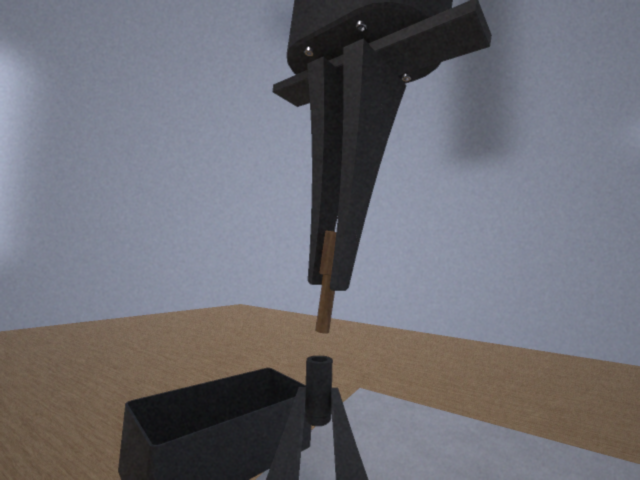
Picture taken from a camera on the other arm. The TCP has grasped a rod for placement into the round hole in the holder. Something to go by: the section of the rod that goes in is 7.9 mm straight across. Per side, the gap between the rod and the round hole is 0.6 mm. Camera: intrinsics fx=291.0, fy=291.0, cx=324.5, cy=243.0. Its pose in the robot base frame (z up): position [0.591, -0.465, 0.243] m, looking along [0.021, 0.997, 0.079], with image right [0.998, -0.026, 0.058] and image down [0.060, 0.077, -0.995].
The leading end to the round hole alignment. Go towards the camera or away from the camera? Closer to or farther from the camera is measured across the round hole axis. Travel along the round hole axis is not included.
away
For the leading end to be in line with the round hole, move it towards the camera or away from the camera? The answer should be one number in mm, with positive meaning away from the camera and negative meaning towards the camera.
4.1
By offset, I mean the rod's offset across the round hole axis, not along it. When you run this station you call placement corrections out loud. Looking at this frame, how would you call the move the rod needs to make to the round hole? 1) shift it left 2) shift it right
1
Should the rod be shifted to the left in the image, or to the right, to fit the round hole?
It should be shifted to the left.
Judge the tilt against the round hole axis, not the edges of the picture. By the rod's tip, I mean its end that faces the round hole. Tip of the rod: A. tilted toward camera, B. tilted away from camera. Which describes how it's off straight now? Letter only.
B
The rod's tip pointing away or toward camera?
away
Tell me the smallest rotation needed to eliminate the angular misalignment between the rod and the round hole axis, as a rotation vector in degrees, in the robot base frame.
[-5, -6, 0]
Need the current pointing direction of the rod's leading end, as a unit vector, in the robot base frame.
[-0.08, 0.08, -0.99]
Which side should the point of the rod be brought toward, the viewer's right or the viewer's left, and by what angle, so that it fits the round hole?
The viewer's right, 7°
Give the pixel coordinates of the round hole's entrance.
(319, 359)
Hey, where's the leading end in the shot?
(322, 331)
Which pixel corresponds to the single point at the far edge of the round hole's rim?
(319, 356)
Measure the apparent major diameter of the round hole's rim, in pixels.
16 px
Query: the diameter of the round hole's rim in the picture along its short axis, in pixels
5 px
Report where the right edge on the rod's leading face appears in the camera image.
(329, 332)
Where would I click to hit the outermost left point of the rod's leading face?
(315, 330)
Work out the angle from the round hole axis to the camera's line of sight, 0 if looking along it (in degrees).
73°
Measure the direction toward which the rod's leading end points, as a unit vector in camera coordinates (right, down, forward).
[-0.14, 0.99, 0.00]
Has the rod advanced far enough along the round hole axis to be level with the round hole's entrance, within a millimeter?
no
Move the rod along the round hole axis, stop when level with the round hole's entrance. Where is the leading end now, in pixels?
(321, 361)
